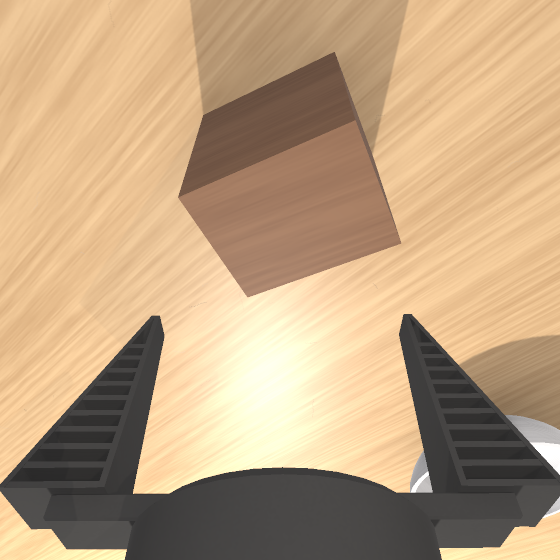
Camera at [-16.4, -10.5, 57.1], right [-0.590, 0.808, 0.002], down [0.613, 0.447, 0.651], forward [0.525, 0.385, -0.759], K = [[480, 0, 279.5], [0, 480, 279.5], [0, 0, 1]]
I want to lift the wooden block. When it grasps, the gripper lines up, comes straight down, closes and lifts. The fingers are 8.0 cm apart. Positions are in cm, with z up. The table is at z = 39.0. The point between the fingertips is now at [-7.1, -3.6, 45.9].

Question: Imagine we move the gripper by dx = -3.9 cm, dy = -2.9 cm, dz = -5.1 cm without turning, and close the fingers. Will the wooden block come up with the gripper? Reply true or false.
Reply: true

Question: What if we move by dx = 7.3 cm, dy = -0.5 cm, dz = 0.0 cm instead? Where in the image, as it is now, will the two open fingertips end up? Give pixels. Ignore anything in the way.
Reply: [68, 421] and [262, 420]

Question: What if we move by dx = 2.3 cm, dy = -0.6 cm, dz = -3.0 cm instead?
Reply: [137, 298] and [336, 297]

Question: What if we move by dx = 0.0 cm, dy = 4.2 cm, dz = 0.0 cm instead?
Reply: [264, 372] and [481, 370]

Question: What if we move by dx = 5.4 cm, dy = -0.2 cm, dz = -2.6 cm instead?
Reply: [110, 350] and [295, 349]
